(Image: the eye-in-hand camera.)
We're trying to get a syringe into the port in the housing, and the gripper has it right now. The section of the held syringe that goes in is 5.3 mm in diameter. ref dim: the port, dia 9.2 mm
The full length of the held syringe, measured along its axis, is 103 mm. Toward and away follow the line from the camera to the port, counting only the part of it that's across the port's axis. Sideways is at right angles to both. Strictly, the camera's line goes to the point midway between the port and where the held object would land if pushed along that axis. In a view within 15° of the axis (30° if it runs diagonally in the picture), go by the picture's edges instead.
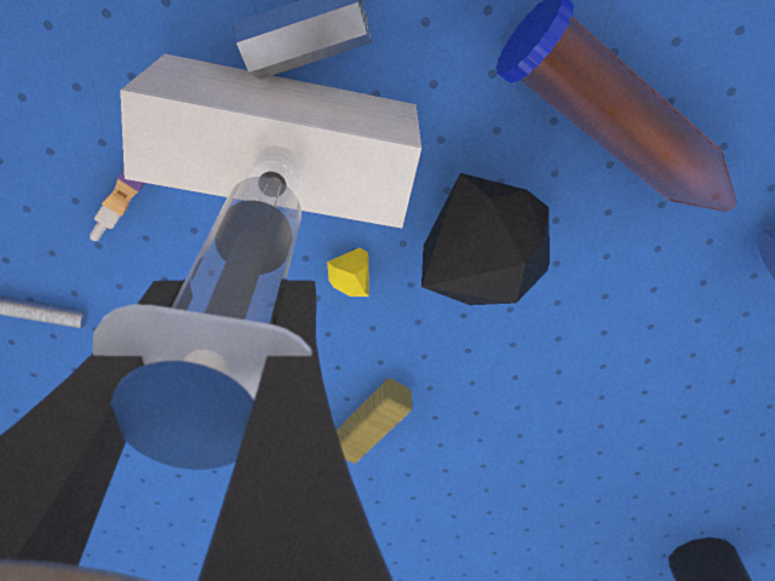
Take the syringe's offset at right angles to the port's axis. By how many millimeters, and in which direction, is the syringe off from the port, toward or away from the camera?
1.7 mm toward the camera
